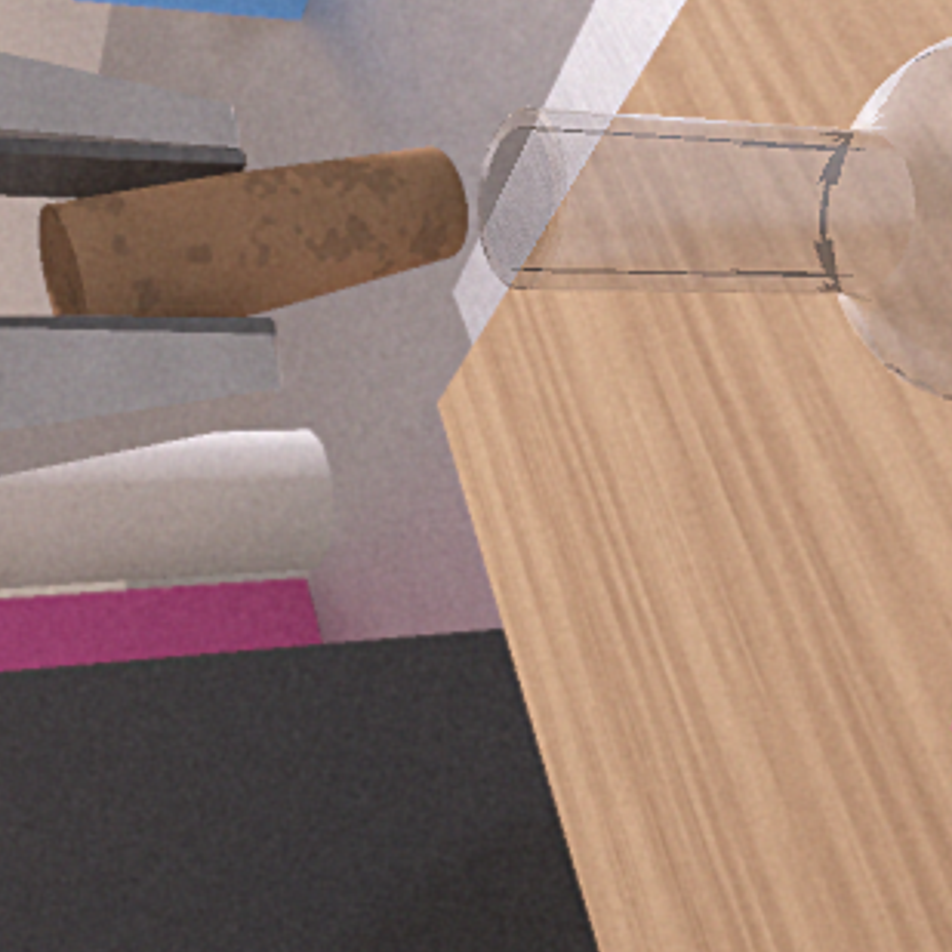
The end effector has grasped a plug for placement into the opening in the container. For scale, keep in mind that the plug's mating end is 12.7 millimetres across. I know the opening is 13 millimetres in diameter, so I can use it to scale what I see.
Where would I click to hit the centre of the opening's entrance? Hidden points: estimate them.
(516, 199)

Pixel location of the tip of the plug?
(438, 202)

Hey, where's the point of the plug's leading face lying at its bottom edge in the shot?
(446, 257)

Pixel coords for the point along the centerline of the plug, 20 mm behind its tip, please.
(246, 243)

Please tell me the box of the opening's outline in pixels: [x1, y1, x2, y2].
[484, 126, 552, 270]

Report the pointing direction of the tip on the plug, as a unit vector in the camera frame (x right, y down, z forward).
[0.88, -0.22, 0.41]

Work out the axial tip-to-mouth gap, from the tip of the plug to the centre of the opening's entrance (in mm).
3.7 mm

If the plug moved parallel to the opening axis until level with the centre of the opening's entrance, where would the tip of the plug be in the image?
(472, 204)

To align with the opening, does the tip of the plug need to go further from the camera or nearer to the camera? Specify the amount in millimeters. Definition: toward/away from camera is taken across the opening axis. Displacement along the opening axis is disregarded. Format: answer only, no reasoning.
Nearer, 8.9 mm

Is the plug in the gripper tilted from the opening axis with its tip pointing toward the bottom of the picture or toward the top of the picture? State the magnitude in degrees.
Up, 12°

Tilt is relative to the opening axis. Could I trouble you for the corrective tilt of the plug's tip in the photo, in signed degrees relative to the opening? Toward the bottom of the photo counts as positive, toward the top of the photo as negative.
+12°

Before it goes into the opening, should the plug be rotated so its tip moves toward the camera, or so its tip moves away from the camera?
It should be rotated so its tip moves toward the camera.

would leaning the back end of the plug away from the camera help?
yes
